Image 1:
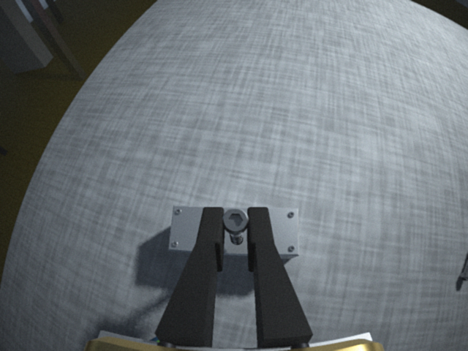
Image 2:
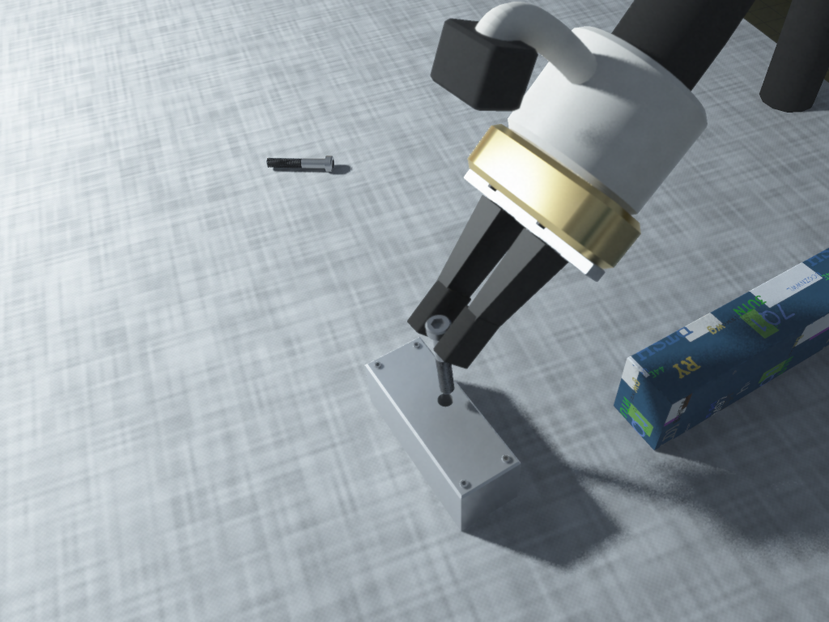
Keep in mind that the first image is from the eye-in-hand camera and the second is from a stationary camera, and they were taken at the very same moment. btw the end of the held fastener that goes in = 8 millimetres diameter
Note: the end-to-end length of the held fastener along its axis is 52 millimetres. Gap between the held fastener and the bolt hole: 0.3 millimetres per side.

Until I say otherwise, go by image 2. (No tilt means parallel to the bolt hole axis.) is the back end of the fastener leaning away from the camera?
yes

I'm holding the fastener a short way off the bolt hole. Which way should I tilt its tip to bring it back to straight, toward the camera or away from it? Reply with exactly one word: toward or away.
away

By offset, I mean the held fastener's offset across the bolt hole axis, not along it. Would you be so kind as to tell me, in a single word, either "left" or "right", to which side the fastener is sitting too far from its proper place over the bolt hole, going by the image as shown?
right

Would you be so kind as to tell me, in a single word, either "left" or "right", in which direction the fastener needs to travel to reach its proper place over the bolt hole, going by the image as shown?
left

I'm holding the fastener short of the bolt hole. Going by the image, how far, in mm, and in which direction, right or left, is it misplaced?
1 mm, right

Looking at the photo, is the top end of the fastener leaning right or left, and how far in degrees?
Left, 4°

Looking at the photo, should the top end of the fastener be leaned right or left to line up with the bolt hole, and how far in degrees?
Right, 4°

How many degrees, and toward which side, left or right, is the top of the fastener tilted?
4 degrees, left
